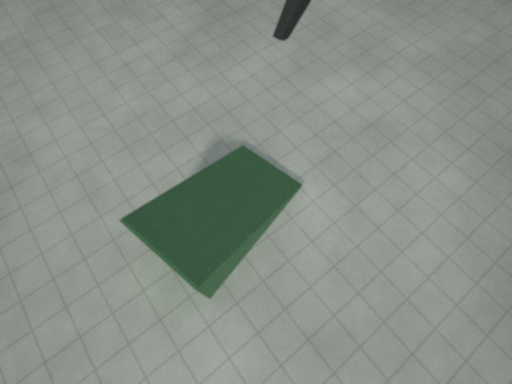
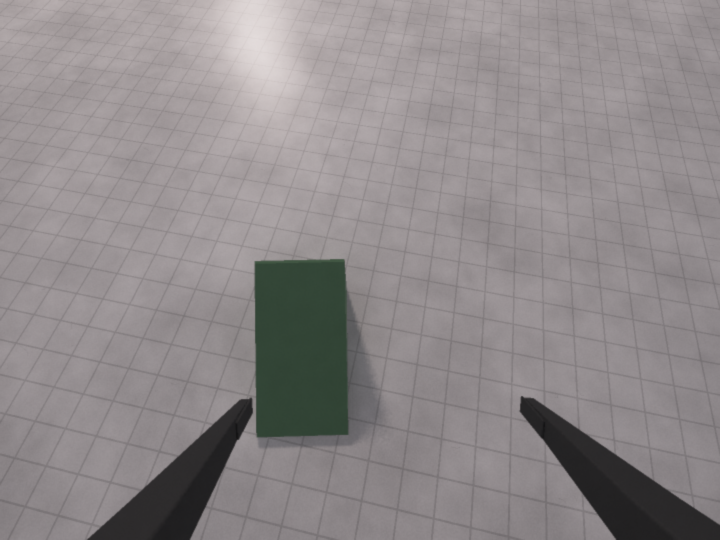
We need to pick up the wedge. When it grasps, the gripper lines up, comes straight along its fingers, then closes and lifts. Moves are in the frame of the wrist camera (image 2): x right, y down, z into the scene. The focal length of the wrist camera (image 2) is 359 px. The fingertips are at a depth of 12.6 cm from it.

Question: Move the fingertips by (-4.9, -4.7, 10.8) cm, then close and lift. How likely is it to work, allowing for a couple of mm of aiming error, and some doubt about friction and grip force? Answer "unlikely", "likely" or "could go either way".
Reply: likely

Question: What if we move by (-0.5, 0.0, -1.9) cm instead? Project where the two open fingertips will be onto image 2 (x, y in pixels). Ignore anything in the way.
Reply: (215, 429) and (530, 427)

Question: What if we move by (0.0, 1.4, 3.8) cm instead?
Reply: (277, 404) and (482, 403)

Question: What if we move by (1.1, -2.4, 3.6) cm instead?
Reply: (300, 321) and (508, 321)

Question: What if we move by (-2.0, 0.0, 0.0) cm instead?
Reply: (195, 405) and (463, 403)
